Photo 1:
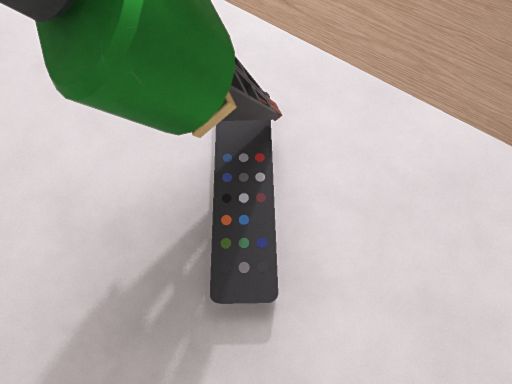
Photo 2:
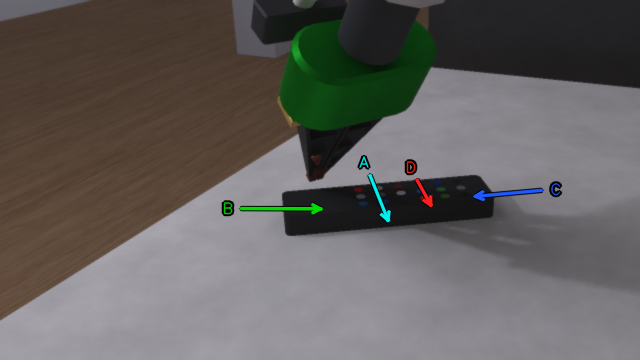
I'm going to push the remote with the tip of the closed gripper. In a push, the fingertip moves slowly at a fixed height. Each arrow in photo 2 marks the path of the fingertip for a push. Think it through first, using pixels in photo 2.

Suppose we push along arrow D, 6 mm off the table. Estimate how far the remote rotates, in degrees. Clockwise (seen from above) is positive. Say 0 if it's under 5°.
Center of mass: (386, 204)
Path: (416, 179) to (430, 205)
Looking along the push, its line passes 35 mm left of the center of mass.
Pushing on the left turns it clockwise.
Answer: 26
